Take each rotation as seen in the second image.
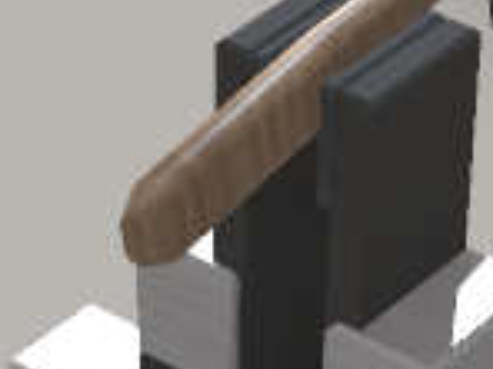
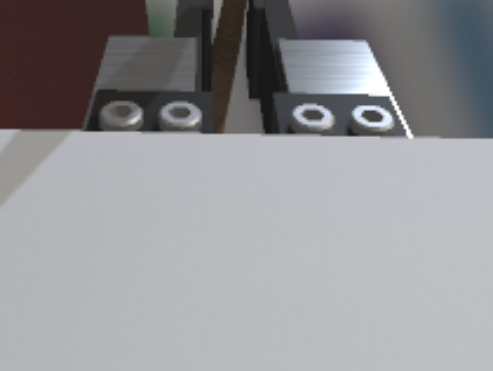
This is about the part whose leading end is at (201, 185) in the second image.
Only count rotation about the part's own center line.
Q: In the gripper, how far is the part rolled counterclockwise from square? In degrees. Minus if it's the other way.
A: -10
